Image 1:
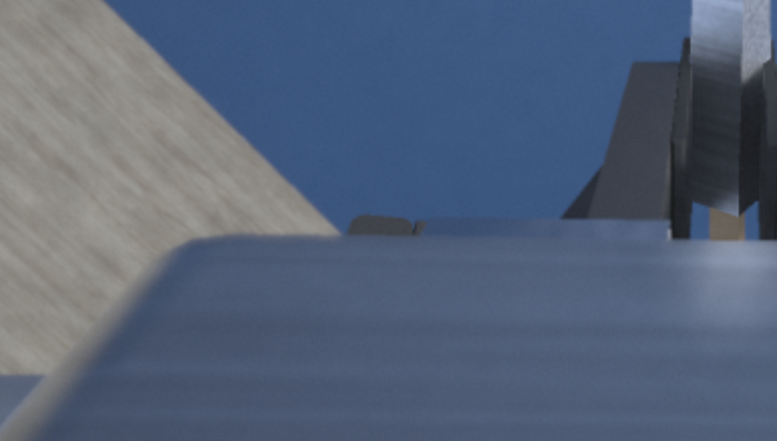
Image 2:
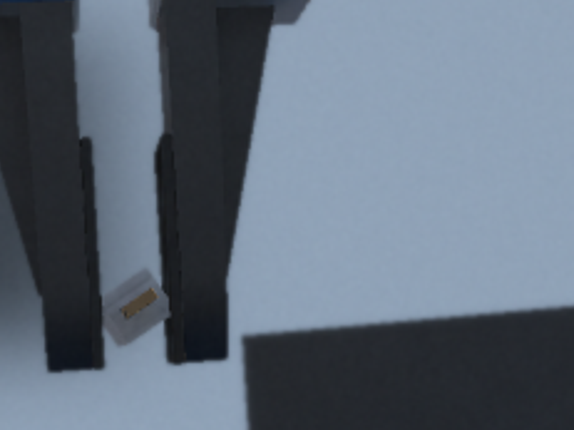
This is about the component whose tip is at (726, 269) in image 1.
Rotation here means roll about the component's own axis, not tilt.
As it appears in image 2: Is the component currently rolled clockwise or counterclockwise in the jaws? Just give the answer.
counterclockwise
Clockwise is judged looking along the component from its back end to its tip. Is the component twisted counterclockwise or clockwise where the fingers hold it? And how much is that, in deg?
clockwise, 31.0 degrees
